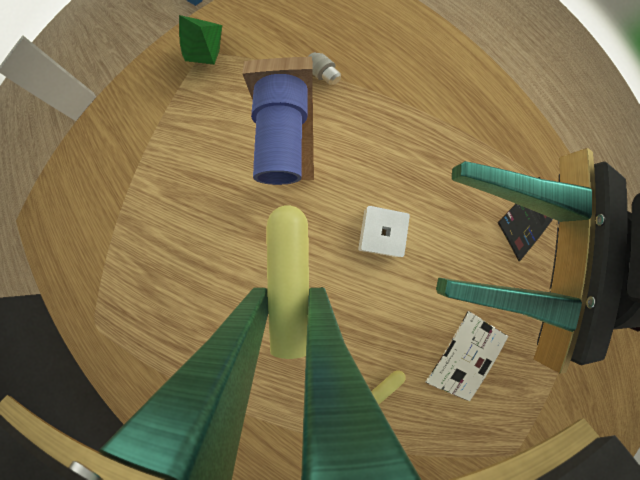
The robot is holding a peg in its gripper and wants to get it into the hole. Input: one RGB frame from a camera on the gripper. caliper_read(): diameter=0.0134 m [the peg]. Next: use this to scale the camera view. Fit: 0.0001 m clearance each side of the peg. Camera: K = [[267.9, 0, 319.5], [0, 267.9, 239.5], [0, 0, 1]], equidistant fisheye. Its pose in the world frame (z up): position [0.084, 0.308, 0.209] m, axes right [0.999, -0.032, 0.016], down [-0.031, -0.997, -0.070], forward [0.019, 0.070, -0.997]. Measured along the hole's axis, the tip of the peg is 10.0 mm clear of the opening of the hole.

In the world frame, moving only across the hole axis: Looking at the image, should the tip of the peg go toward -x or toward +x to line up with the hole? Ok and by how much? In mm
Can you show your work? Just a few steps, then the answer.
Move to the right ≈ -3.4 mm, along [0.99, -0.01, -0.12]
Move further from the camera ≈ 1.4 mm, along [-0.12, 0.00, -0.99]
x: -3.4 × 0.99 + 1.4 × -0.12 = -3.5 mm
Answer: -x, 3.5 mm
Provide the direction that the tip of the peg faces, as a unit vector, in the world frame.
[0.01, 1.00, 0.00]
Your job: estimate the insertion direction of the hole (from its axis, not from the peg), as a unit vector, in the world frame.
[0.01, 1.00, 0.00]
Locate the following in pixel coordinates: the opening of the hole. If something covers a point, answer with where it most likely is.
[277, 178]
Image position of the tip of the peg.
[287, 206]
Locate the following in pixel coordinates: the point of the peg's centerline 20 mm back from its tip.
[287, 267]
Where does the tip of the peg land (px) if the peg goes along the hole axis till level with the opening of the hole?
[287, 177]
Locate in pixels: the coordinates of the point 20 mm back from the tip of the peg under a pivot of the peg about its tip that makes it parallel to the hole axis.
[287, 267]
